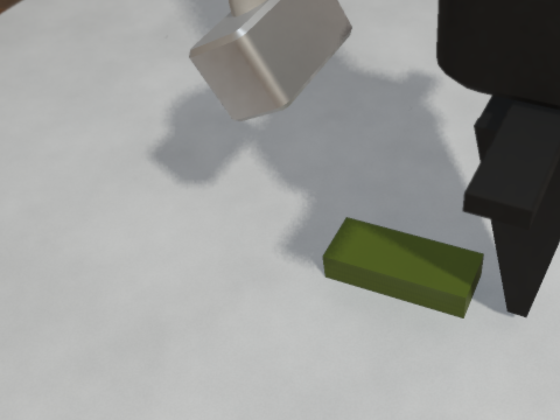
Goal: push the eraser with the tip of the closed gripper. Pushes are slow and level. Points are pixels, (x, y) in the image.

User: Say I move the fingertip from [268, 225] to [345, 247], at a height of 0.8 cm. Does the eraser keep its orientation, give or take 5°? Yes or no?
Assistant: Yes
